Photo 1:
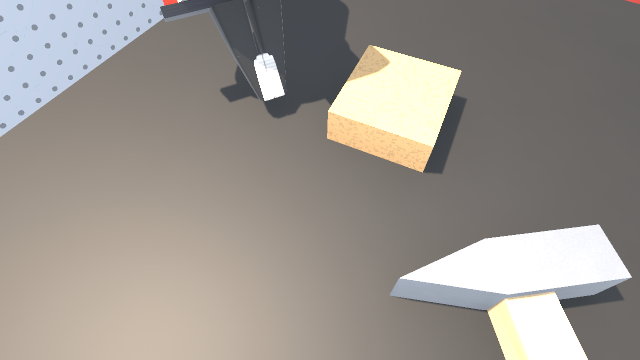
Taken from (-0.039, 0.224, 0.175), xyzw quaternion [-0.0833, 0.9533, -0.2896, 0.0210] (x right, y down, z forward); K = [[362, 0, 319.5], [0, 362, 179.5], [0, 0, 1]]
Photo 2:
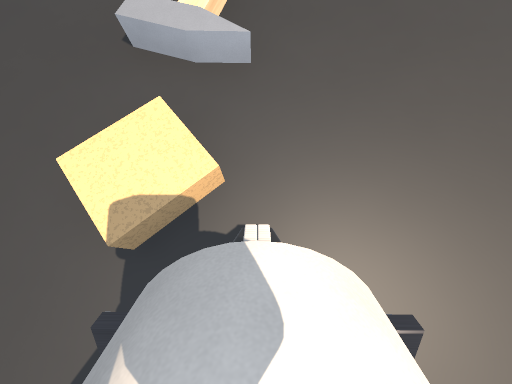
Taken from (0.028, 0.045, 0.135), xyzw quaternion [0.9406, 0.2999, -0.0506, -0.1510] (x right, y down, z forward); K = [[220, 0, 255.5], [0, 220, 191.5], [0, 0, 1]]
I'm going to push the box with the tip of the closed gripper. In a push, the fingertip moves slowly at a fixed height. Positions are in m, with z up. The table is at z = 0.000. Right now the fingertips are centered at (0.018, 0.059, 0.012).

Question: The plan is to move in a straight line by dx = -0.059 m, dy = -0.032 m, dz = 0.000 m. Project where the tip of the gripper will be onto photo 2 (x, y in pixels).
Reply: (139, 219)

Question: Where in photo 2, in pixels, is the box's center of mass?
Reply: (146, 170)

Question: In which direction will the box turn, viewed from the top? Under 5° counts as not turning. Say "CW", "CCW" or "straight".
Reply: CW
